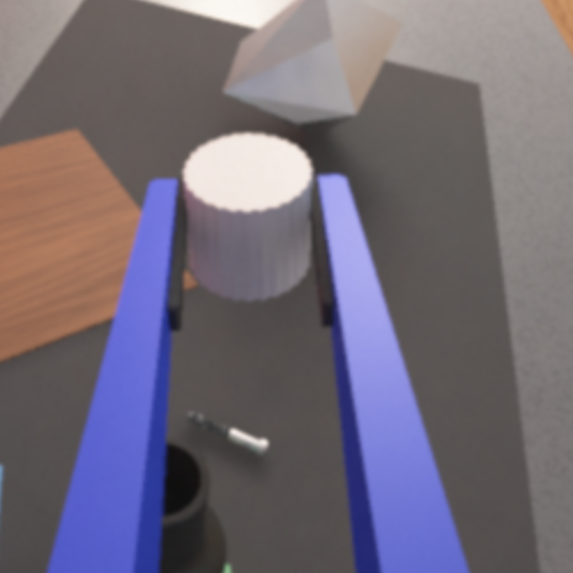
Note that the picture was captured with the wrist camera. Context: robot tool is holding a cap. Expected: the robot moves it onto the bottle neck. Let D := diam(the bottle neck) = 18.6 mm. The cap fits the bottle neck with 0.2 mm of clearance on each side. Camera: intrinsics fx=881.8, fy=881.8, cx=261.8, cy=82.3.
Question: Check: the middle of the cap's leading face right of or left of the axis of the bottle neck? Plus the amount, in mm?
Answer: Right, 12.5 mm
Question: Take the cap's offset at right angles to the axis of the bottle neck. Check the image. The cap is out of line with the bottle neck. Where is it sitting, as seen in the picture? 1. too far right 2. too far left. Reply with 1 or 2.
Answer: 1
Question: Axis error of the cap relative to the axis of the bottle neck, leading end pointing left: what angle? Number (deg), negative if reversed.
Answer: -7
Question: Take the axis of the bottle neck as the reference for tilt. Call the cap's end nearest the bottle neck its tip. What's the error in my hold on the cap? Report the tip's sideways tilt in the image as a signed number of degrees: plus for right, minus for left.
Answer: 7°
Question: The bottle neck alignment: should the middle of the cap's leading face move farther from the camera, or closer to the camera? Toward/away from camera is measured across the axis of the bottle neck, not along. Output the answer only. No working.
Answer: Closer
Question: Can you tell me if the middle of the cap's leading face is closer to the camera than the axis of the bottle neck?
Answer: No
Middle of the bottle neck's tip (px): [161, 478]
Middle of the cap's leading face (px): [249, 257]
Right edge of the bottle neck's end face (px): [210, 482]
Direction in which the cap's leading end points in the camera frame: [0.01, 0.86, 0.52]
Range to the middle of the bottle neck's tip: 18.5 cm
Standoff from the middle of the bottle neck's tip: 35.3 mm
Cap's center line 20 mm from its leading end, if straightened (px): [260, 177]
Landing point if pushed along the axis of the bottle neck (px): [234, 376]
